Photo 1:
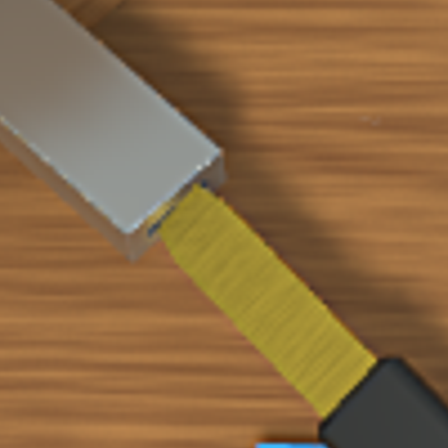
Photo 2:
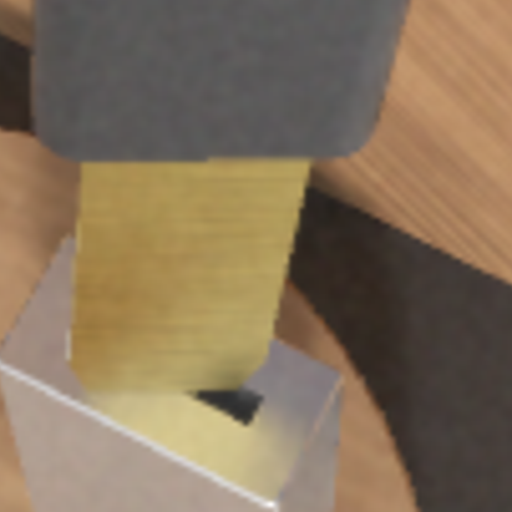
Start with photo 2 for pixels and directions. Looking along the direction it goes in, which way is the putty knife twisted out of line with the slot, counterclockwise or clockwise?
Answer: It's twisted 30° counterclockwise out of line.

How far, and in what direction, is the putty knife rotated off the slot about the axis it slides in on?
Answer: 30 degrees counterclockwise

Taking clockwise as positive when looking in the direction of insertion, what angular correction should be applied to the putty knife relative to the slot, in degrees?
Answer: 30°

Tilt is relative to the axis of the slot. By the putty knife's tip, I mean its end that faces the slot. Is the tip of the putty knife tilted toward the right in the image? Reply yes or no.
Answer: no

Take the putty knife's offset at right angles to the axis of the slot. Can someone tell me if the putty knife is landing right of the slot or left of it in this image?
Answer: It's landing left of it.

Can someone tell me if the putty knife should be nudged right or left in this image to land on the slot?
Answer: It should be nudged right.

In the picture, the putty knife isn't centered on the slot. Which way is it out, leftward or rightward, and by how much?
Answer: Leftward, 0.7 mm

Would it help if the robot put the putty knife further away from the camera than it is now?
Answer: Yes

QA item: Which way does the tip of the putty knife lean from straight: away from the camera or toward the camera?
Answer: The tip leans 2° toward the camera.

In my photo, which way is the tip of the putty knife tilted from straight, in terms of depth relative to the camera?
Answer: Toward the camera

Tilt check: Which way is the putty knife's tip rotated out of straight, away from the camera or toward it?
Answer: The tip is rotated 2° toward the camera.
